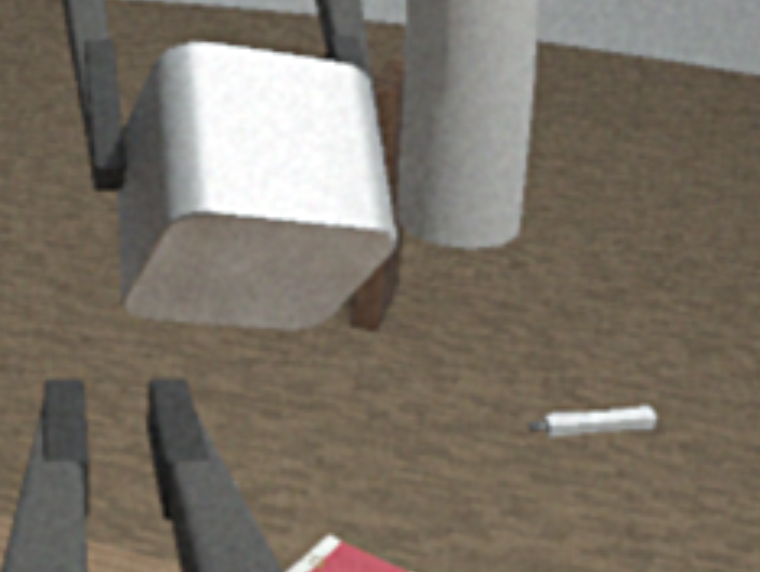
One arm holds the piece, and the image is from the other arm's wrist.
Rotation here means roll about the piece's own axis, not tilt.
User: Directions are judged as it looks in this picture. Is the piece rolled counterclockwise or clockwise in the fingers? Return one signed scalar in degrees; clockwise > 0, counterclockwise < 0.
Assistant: 12
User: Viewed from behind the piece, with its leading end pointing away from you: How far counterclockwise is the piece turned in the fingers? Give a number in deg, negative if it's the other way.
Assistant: 12
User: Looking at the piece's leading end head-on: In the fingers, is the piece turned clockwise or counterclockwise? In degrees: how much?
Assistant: clockwise, 12°
